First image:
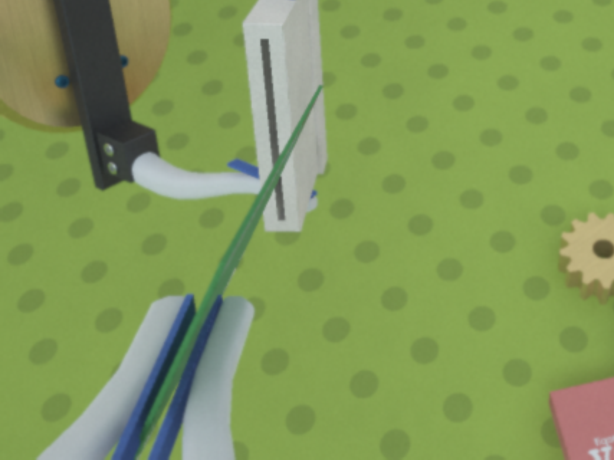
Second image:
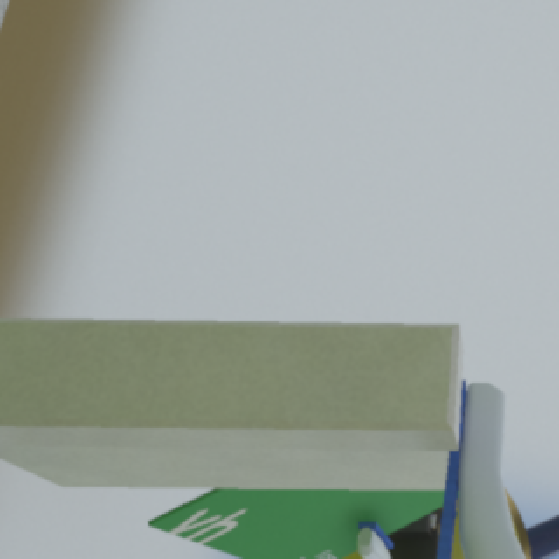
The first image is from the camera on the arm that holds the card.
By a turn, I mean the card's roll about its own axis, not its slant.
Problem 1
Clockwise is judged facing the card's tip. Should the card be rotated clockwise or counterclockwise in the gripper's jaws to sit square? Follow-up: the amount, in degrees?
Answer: clockwise, 26 degrees
